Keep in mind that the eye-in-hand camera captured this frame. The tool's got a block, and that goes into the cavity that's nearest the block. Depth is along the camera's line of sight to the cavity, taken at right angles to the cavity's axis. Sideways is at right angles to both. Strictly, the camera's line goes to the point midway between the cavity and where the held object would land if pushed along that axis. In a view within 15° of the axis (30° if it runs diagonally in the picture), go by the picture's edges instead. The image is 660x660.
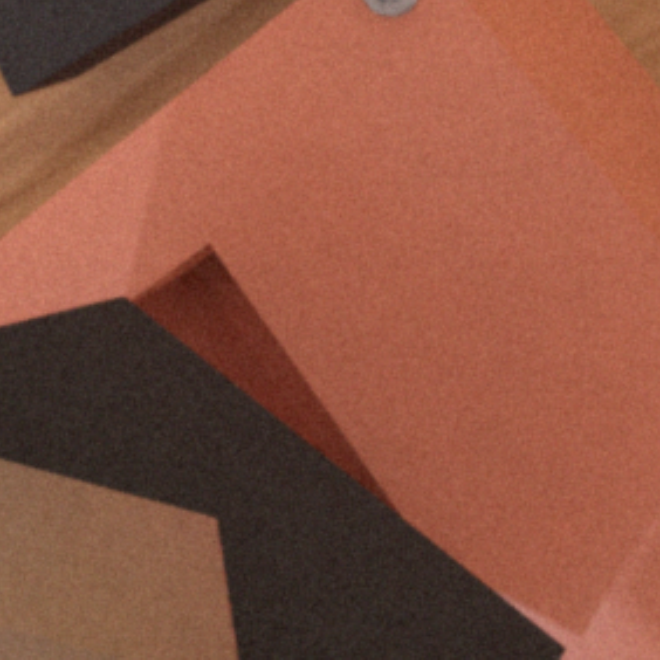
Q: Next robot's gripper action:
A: Tilt the block's rear end 10.5 deg to the right, pivoting on its leading end. Roll it 25.7 deg clockwise, as seen from its rear end. Move the block 4.9 mm away from the viewer. Then guide it straight in.

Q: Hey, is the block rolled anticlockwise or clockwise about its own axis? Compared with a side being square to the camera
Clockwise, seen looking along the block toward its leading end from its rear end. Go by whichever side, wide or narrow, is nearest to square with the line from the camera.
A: anticlockwise
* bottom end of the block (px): (285, 527)
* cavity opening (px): (295, 507)
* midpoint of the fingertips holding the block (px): (31, 619)
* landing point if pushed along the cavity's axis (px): (324, 483)
